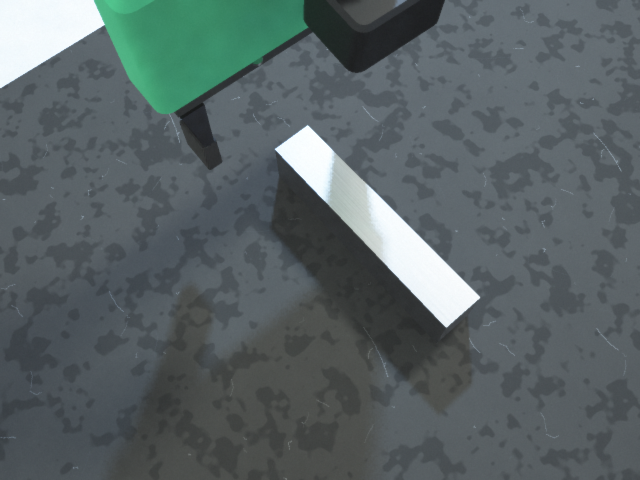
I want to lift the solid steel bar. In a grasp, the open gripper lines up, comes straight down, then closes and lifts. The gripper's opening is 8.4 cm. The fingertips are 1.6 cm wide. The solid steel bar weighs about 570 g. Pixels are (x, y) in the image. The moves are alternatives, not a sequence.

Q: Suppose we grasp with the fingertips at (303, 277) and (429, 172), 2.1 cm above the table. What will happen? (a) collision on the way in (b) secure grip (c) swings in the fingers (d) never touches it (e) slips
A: b

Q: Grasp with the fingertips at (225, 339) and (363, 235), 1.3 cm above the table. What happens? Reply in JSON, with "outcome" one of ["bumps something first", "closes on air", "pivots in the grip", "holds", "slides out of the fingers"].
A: {"outcome": "bumps something first"}

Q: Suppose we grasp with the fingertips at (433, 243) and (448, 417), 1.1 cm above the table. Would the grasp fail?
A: Yes.

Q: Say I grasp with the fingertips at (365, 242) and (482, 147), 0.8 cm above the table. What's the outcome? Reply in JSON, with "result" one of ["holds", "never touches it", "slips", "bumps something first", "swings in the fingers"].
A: {"result": "bumps something first"}

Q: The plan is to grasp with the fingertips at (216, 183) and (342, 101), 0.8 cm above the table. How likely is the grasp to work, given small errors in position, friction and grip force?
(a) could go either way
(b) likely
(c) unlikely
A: c

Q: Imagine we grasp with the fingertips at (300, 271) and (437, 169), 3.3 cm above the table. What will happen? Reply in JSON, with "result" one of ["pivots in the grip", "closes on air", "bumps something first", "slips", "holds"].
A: {"result": "closes on air"}

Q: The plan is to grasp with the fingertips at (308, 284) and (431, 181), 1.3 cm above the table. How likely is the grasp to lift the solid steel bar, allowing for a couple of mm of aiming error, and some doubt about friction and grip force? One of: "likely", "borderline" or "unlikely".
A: likely
